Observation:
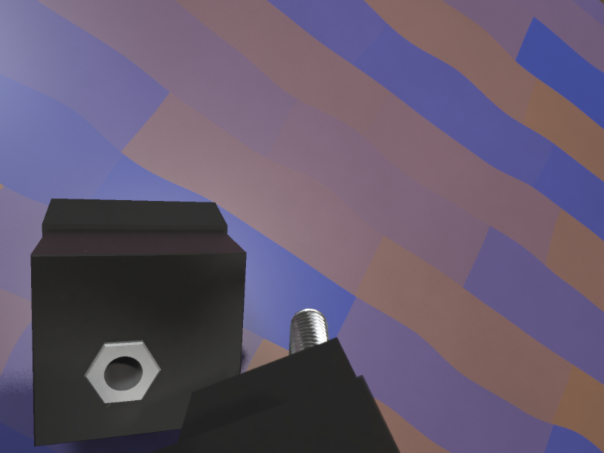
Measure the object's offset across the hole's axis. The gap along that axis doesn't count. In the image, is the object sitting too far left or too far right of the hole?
Right
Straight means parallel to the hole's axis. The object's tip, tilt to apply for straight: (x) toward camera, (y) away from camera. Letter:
y
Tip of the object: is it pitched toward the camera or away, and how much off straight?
Toward, 3°
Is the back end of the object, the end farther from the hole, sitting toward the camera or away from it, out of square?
Away from it
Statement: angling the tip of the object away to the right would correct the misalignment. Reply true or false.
false
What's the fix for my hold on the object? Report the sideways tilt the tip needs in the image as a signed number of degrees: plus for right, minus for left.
-21°
